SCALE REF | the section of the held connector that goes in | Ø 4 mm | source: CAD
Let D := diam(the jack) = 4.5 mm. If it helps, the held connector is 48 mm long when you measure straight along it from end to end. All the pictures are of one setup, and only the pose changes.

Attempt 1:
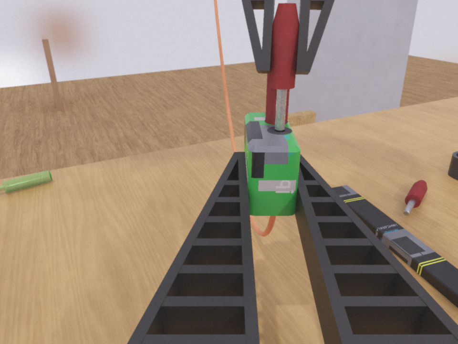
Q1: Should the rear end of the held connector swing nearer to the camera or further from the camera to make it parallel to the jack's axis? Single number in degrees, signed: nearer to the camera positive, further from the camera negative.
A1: 0
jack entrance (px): (279, 130)
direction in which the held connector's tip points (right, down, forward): [0.00, 0.90, 0.43]

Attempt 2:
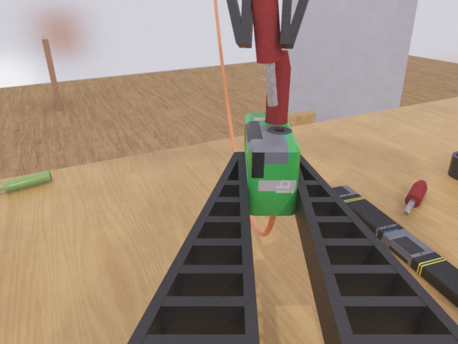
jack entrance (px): (279, 130)
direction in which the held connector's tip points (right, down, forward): [0.12, 0.90, 0.42]

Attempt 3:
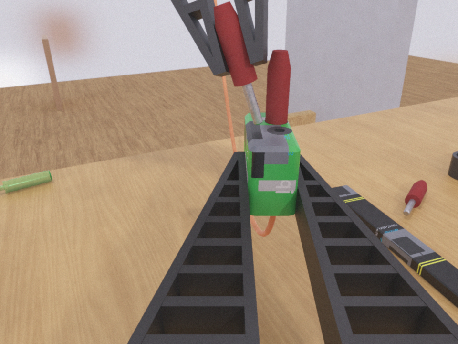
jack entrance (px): (279, 130)
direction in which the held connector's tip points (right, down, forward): [0.31, 0.87, 0.39]

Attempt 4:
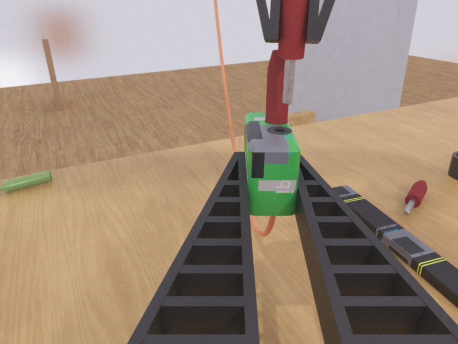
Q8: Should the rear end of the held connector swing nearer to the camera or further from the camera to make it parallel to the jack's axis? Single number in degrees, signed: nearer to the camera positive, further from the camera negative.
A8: -4
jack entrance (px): (279, 130)
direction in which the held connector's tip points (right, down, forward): [0.01, 0.87, 0.49]
